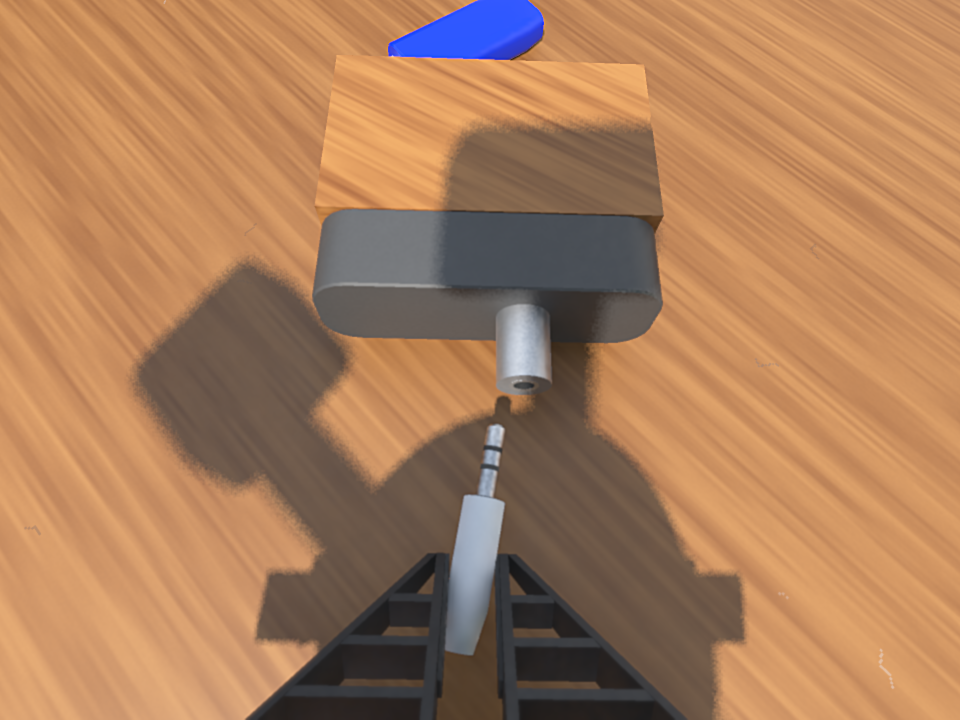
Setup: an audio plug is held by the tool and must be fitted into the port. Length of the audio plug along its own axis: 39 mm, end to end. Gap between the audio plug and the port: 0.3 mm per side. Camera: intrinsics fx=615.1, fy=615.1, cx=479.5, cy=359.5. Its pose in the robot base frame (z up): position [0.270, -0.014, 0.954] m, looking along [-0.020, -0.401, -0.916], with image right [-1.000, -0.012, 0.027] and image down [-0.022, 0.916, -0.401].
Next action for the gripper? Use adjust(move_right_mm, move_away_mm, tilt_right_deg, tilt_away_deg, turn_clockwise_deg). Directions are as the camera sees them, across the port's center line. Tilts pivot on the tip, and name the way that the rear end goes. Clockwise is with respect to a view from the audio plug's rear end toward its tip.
adjust(5.2, 0.2, 9, -2, 0)
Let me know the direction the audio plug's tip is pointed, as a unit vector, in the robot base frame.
[-0.16, -0.99, 0.05]
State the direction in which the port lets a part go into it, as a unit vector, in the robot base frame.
[0.00, -1.00, 0.00]
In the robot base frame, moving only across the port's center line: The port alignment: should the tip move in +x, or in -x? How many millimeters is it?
-x, 5.2 mm
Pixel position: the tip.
(496, 426)
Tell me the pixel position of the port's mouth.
(523, 385)
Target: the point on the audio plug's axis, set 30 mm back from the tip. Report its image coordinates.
(468, 592)
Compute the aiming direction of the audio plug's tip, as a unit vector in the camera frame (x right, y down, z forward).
[0.17, -0.92, 0.35]
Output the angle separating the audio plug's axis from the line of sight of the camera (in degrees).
75°
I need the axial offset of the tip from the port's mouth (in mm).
8.3 mm
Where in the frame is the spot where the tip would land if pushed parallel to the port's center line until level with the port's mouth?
(496, 385)
